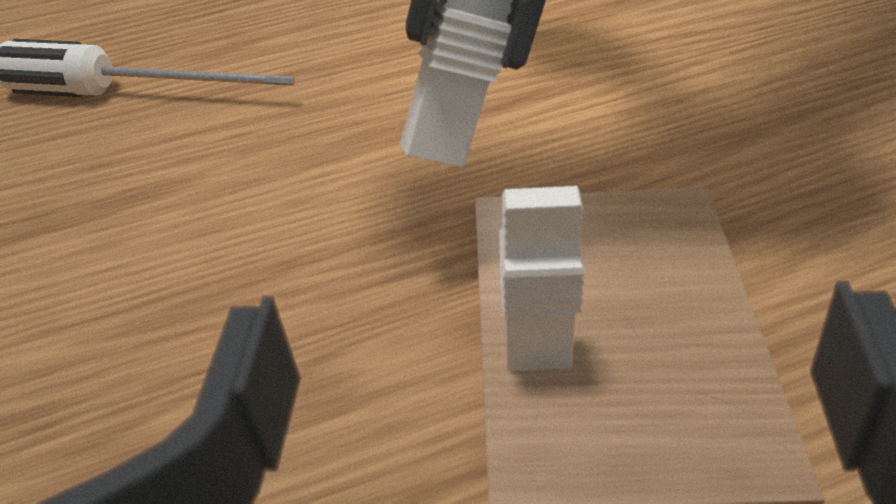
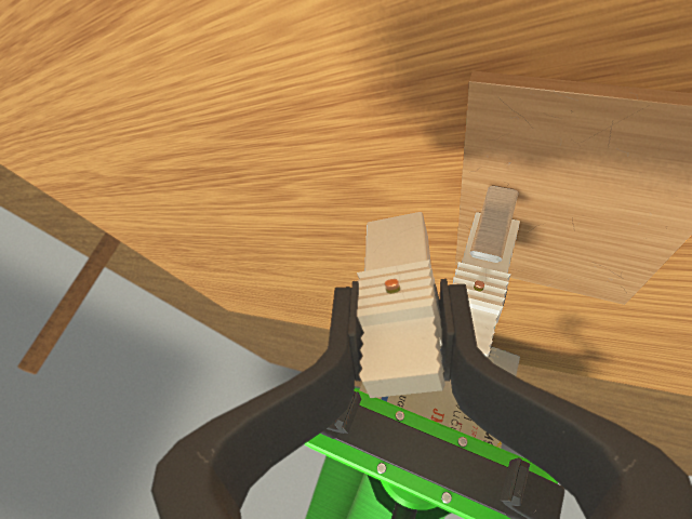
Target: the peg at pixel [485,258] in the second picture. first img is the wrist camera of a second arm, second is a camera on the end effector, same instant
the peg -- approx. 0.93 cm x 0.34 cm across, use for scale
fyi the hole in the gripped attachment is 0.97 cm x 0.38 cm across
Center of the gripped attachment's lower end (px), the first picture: x=431, y=156
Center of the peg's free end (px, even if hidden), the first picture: x=532, y=218
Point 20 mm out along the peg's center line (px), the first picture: x=533, y=147
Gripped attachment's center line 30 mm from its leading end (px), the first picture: x=466, y=33
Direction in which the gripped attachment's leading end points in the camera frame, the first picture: [-0.27, 0.89, 0.36]
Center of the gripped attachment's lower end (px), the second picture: x=397, y=229
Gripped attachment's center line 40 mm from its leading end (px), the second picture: x=401, y=351
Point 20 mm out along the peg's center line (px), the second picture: x=468, y=321
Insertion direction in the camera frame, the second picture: [0.35, -0.86, 0.39]
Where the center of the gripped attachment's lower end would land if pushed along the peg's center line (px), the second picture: x=404, y=209
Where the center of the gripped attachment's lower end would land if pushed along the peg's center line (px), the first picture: x=433, y=177
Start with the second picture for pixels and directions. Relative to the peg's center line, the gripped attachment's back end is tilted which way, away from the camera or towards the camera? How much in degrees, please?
Towards, 24°
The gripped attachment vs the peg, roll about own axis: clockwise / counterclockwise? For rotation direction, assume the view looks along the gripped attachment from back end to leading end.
Counterclockwise
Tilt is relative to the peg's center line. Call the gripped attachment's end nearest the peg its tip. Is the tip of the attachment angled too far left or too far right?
Too far left
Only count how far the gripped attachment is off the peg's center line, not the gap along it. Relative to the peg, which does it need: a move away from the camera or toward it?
away
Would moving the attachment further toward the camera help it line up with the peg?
No
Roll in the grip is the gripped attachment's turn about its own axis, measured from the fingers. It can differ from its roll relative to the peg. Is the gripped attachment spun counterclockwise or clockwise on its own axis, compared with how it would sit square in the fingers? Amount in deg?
Counterclockwise, 11°
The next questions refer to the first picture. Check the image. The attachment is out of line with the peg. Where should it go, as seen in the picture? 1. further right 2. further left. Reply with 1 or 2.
1
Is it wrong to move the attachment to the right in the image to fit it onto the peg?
No
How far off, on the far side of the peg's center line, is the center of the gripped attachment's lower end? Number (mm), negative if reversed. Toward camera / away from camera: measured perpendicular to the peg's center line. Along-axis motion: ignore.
+17.1
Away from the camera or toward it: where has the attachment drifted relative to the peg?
Away from it
